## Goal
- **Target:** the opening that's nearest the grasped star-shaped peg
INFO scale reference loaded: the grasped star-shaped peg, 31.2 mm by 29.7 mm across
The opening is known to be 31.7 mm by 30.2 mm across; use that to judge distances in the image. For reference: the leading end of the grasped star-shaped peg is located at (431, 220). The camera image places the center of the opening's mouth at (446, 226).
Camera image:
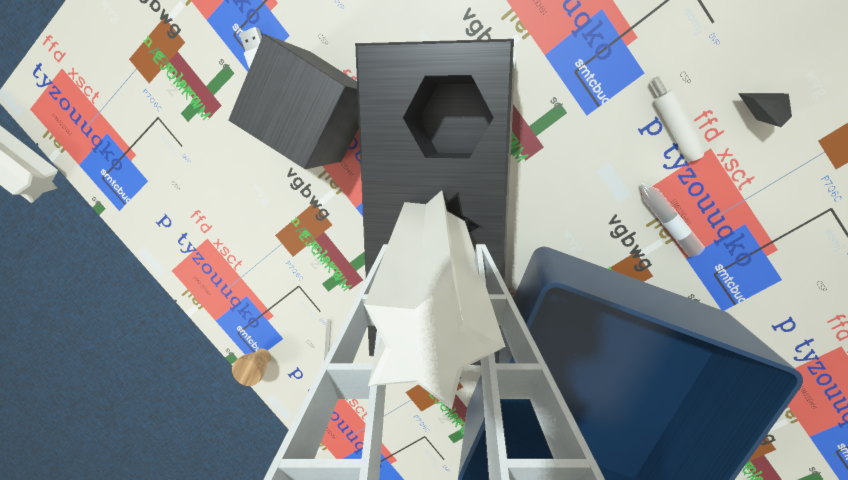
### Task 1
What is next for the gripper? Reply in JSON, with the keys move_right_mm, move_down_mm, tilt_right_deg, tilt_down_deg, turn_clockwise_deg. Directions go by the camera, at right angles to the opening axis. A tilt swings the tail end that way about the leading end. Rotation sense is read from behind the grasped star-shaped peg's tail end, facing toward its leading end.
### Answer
{"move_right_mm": 7.2, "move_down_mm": 3.1, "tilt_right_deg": -9, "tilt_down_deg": 0, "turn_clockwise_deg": 0}
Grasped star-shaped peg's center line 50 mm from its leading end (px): (430, 248)
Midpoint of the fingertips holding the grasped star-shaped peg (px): (434, 256)
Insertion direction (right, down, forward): [0.16, -0.26, 0.95]
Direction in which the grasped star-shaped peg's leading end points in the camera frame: [0.00, -0.26, 0.97]
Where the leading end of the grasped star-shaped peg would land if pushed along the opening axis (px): (432, 219)
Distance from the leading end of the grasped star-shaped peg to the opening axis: 0.0078 m
